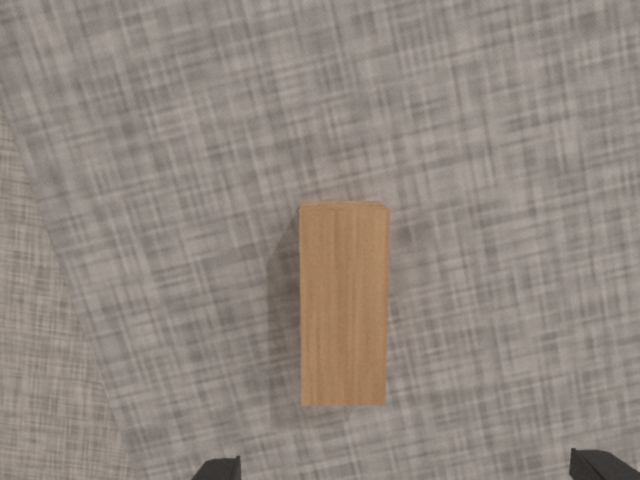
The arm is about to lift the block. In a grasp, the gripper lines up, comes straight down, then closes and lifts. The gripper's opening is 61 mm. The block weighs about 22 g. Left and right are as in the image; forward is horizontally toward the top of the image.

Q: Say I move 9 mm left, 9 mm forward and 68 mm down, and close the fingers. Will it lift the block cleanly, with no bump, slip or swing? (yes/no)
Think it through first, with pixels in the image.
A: Open fingertips: (246, 303) and (434, 299)
Their height above the table: 8 mm
Way in: clear.
The fingers overlap it by 15 mm from their tips.
Width at the pads: 25 mm
Once gripped, the pads press on it head-on.
Weight: about 22 g
Center of mass: (342, 299), 2 mm horizontally from the middle of where it's gripped
The pads can hold that.
Answer: yes
